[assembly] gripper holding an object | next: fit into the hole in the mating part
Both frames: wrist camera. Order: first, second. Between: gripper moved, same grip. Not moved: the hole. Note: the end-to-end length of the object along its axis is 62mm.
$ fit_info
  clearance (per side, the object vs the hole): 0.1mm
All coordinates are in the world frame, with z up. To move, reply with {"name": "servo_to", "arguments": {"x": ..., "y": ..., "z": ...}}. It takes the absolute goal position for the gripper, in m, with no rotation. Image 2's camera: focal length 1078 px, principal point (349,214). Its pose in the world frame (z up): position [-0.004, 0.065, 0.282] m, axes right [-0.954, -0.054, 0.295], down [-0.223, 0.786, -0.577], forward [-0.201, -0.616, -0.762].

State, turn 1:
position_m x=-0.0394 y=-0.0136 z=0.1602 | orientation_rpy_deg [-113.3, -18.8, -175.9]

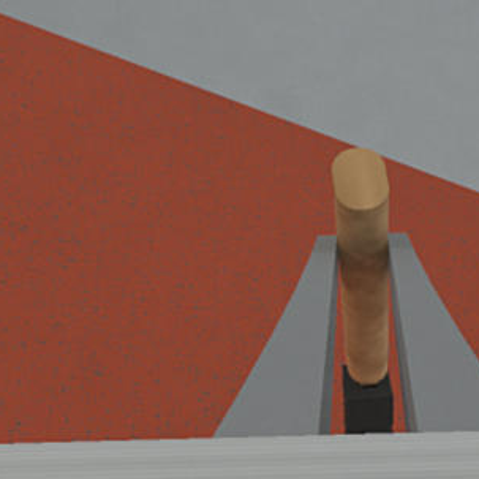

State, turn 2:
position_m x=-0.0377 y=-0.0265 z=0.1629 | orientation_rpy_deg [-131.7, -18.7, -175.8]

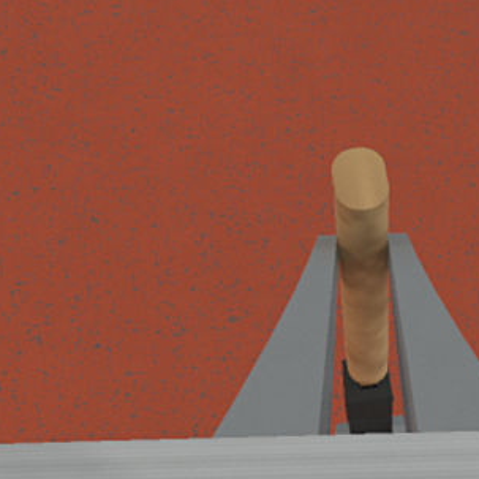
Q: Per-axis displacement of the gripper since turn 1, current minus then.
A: x=0.0017 y=-0.0129 z=0.0027

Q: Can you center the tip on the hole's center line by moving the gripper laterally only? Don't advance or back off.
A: {"name": "servo_to", "arguments": {"x": -0.0377, "y": -0.0264, "z": 0.1629}}
